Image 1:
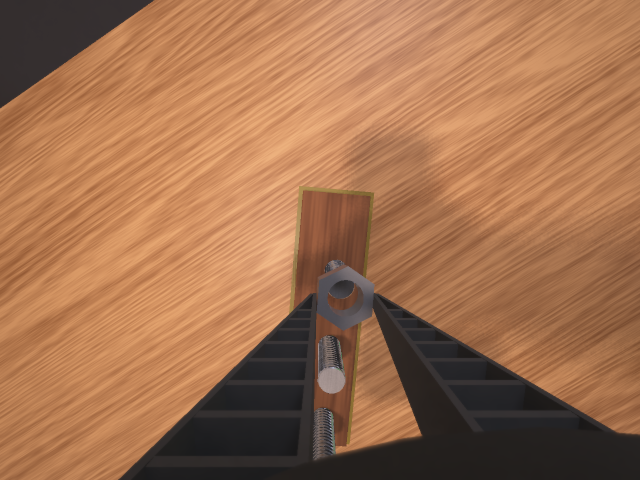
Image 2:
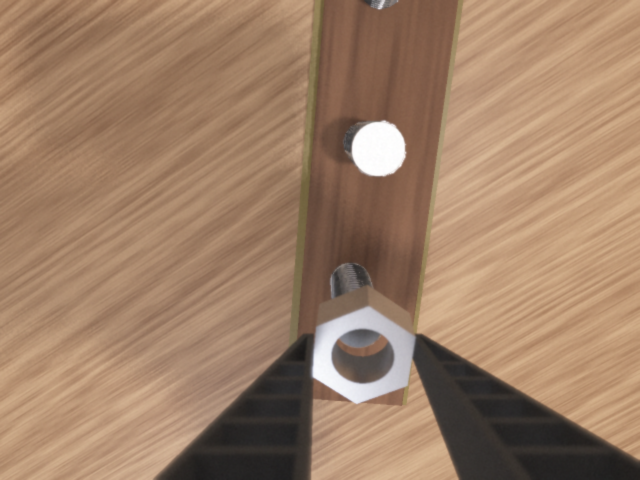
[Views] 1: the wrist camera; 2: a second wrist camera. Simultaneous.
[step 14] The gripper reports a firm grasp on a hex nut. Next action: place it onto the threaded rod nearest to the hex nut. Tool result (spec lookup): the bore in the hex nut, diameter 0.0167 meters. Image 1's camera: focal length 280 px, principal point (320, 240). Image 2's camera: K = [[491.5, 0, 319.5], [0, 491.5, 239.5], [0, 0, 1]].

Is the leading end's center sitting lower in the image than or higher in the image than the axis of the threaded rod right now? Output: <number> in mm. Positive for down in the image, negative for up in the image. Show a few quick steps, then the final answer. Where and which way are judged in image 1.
Leading end at (341, 293), threaded rod at (340, 285)
Gap along the axis ≈ 8.7 mm
Pushed straight on, it lands at (340, 289)
Its miss has a component of 3.8 px down in the image
Scale that way ≈ 1.83 px/mm
Offset = 3.8 / 1.83 = 2.1 mm
So: 2.1

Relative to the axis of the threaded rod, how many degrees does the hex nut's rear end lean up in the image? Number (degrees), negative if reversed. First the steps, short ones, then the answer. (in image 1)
Leading end at (341, 293)
10 mm back along its center line: (344, 297)
If it were straight, that would be at (343, 299)
The difference has a component of 2.0 px up in the image
At about 2.08 px/mm, that's 2.0 / 2.08 = 1.0 mm
Its rear end leans asin(1.0 / 10) = 6° that way, so its leading end points down in the image
So: 6

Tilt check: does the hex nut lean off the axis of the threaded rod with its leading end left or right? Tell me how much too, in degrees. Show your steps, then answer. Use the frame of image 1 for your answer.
Leading end at (341, 293)
10 mm back along its center line: (344, 297)
If it were straight, that would be at (343, 299)
The difference has a component of 1.3 px right
At about 2.12 px/mm, that's 1.3 / 2.12 = 0.6 mm
Its rear end leans asin(0.6 / 10) = 3° that way, so its leading end points left
So: left, 3 degrees
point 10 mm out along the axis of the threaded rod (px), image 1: (342, 290)
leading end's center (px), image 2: (361, 331)
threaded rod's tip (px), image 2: (358, 325)
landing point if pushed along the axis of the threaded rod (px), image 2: (359, 319)
